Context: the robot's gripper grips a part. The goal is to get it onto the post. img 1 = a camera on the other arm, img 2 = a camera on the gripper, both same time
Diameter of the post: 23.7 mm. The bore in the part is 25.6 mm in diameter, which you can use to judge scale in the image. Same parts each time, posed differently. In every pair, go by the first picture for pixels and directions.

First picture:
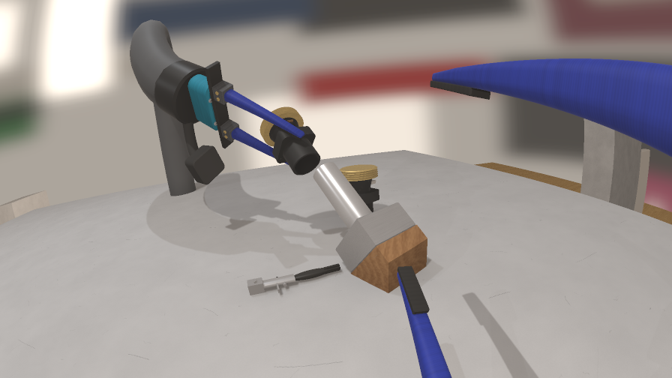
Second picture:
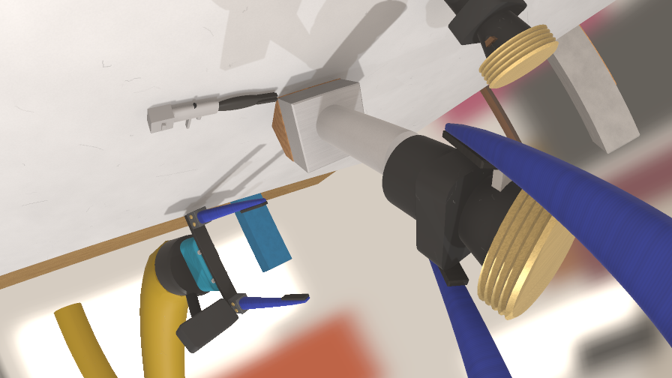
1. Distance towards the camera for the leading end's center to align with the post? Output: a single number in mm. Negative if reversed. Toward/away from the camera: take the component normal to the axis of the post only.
-3.9
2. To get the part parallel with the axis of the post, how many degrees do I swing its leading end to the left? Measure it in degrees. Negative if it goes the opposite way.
-1
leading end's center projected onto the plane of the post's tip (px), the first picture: [314, 175]
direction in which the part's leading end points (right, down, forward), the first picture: [0.51, 0.74, -0.44]

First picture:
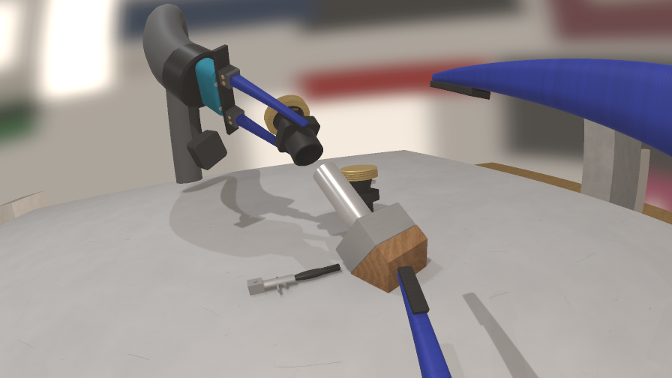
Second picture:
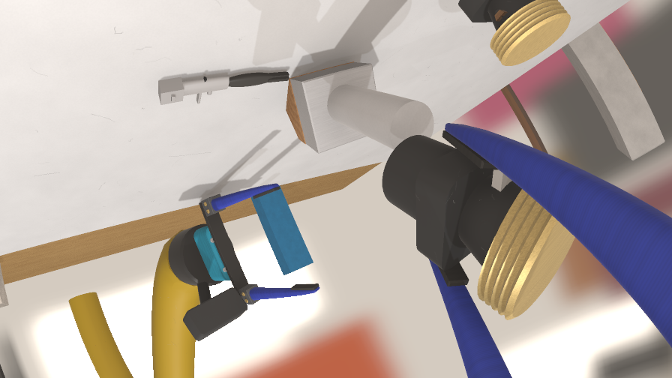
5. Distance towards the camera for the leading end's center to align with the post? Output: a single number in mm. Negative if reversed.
-16.1
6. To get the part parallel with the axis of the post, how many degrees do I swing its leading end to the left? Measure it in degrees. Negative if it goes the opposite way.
-6
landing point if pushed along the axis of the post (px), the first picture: [316, 165]
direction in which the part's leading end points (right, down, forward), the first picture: [0.43, 0.78, -0.46]

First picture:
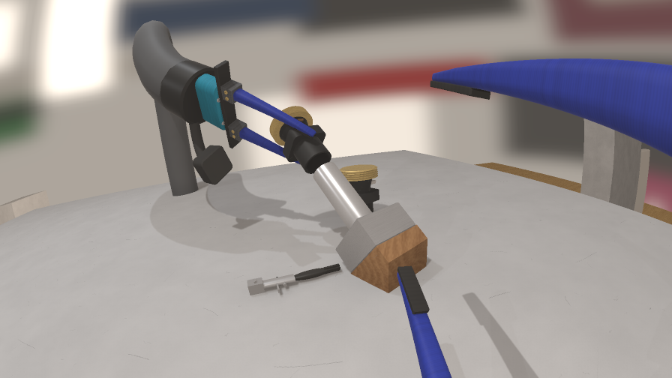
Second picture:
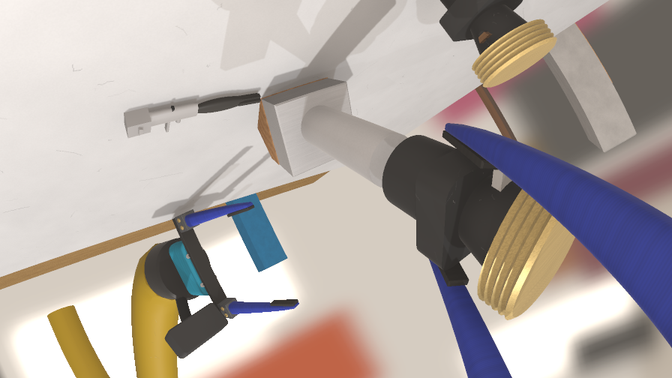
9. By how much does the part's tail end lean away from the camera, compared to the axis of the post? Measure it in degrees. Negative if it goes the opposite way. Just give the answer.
0
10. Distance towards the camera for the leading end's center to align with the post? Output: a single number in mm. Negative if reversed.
0.0
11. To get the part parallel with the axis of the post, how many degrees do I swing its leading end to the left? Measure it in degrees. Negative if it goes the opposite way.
0
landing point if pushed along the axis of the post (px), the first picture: [324, 171]
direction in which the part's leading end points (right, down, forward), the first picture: [0.52, 0.73, -0.44]

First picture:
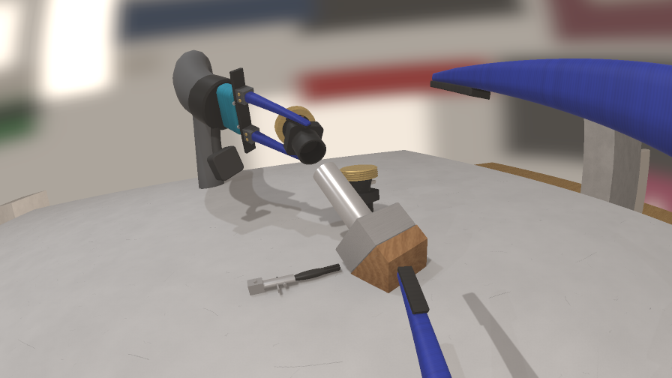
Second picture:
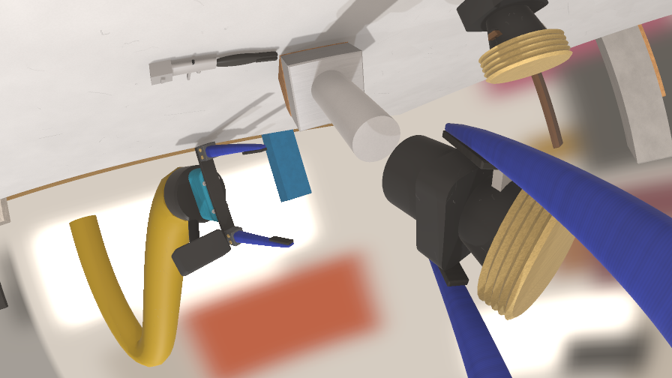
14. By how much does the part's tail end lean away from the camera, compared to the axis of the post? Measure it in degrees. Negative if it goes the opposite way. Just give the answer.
16
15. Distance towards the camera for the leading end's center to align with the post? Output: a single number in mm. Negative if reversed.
1.7
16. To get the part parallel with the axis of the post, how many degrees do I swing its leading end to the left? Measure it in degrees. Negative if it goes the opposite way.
-2
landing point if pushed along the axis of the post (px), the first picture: [326, 171]
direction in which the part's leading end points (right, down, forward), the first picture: [0.39, 0.64, -0.67]

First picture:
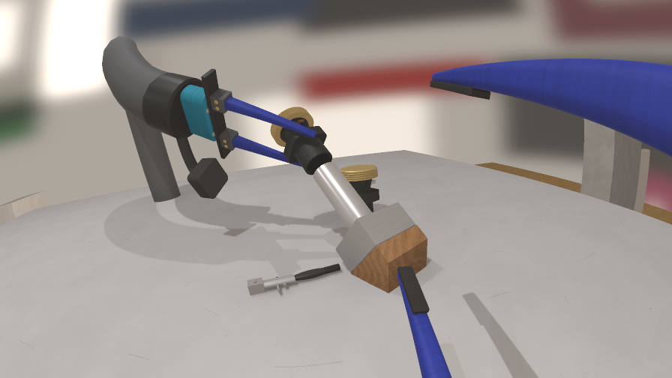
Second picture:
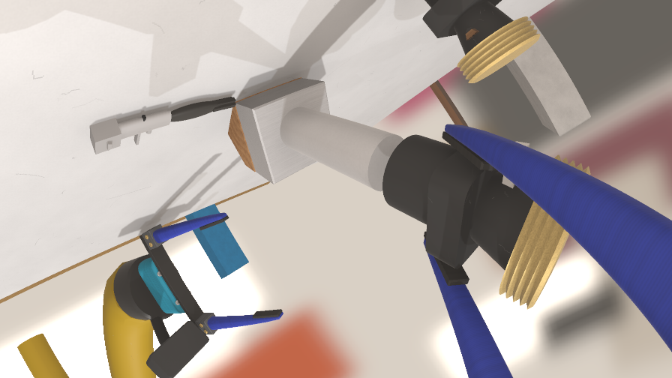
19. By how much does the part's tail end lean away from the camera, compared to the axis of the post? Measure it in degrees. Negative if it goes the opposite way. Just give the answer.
0
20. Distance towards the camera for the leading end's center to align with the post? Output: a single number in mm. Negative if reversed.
-0.1
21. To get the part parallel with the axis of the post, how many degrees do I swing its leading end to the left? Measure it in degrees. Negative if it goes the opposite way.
0
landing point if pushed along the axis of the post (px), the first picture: [324, 171]
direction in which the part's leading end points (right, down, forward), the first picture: [0.52, 0.73, -0.44]

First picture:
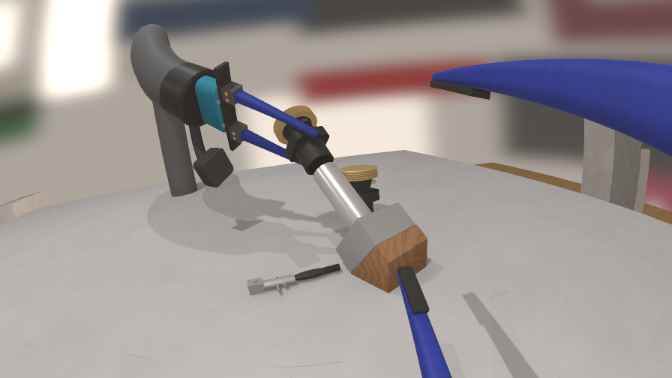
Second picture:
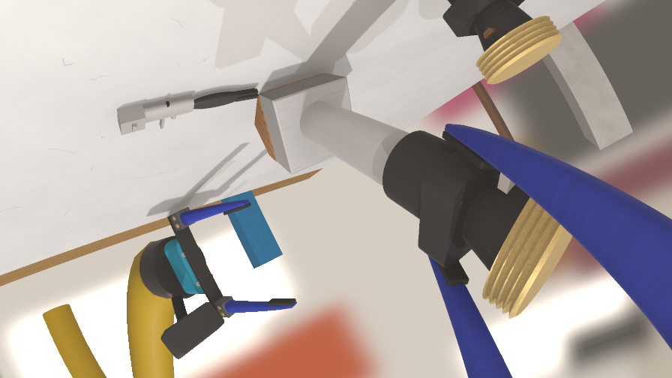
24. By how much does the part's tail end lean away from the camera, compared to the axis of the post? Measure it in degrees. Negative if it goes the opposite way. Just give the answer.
-1
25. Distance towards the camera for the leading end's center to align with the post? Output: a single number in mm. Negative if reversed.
0.1
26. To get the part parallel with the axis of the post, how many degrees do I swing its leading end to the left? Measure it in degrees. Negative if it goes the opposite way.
-4
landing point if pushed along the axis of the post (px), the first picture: [324, 171]
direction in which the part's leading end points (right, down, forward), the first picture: [0.47, 0.78, -0.42]
